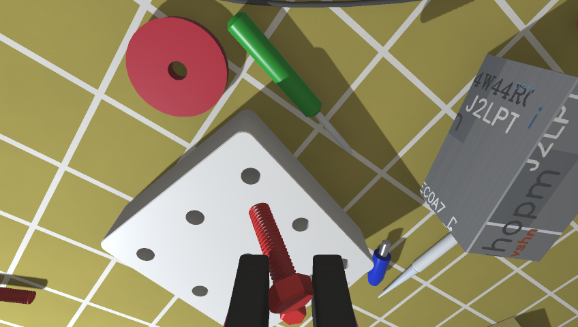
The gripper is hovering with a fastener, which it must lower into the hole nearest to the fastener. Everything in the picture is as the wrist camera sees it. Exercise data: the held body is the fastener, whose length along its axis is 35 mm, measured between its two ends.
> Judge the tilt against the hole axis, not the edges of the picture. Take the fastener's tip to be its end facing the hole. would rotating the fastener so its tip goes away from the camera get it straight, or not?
yes

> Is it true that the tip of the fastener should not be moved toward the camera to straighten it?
Yes

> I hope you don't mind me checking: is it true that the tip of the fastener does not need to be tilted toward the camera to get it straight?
Yes

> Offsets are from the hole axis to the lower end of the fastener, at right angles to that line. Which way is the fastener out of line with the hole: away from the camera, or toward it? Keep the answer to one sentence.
It is out of line toward the camera.

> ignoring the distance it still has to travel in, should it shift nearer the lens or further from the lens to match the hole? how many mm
further from the lens, 4 mm

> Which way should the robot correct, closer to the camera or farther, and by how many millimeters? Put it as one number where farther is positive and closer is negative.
+4 mm

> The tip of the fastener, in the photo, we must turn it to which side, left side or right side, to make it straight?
right

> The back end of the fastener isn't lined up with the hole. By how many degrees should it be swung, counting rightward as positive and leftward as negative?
-19.6°

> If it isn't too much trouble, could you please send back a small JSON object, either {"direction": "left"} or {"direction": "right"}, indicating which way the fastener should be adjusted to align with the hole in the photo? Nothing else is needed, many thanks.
{"direction": "left"}
